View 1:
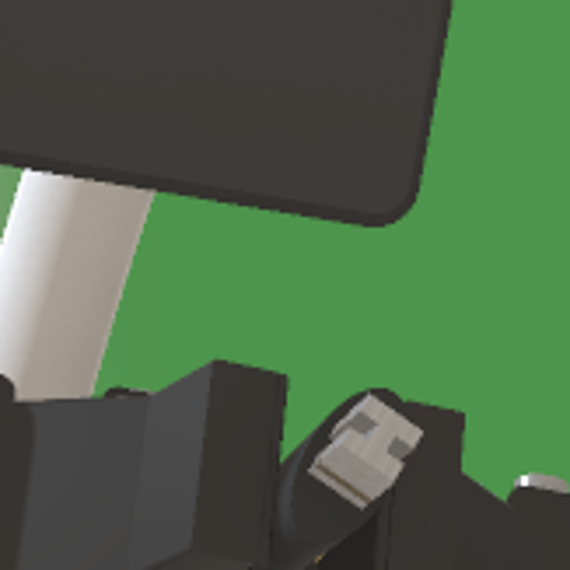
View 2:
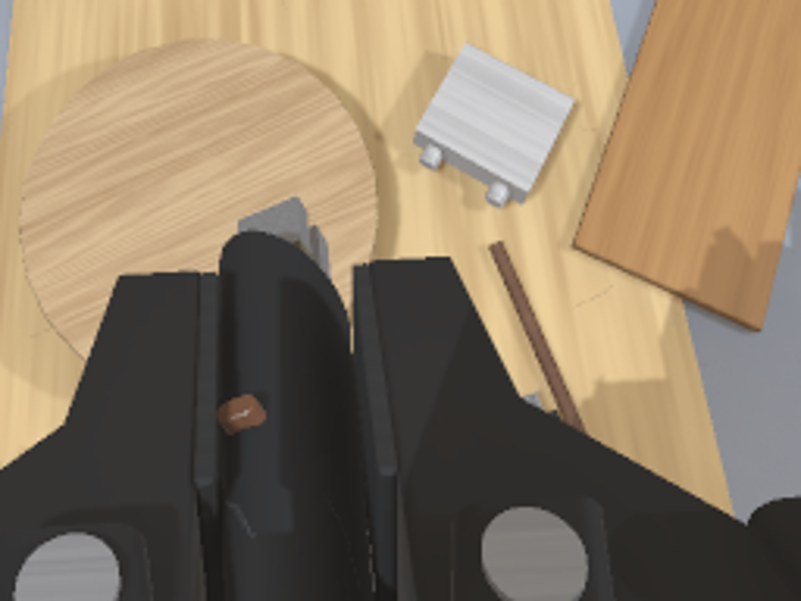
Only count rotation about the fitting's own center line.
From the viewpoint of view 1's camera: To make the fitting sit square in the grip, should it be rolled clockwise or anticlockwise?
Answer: anticlockwise
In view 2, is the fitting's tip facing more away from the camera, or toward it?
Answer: away
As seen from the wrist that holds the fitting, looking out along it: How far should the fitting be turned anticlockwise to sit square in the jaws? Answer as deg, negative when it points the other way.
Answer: -24.6
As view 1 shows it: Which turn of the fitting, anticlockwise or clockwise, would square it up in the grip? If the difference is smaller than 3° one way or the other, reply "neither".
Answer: anticlockwise
